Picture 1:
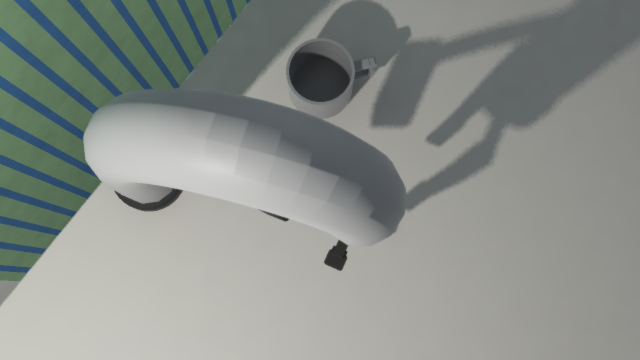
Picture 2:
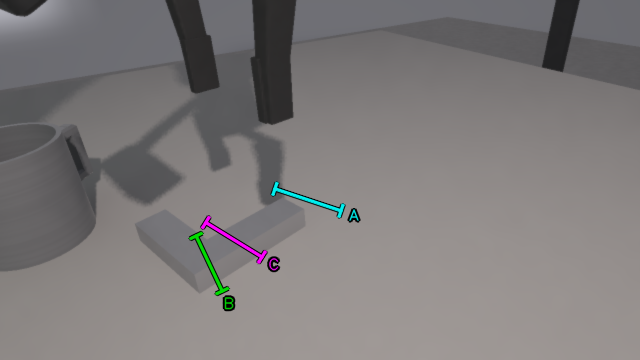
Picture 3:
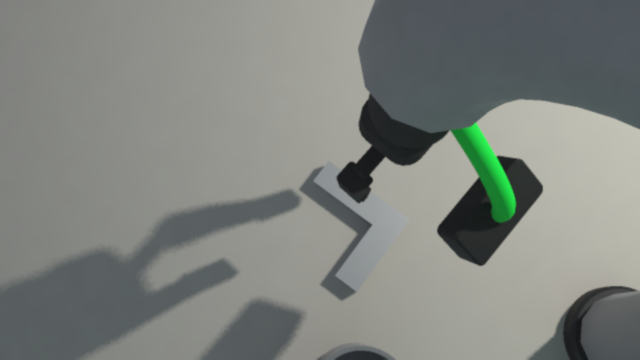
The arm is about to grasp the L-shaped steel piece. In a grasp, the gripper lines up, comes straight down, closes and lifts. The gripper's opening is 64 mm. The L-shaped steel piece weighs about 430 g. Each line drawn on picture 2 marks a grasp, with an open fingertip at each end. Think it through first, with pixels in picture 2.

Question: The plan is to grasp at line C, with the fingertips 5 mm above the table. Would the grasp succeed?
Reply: Open fingertips: (205, 222) and (261, 257)
Way in: clear.
The fingers overlap it by 10 mm from their tips.
Width at the pads: 24 mm
Once gripped, the pads press on it head-on.
Weight: about 430 g
Center of mass: (216, 240), 19 mm horizontally from the middle of where it's gripped
The pads can hold that.
Answer: Yes
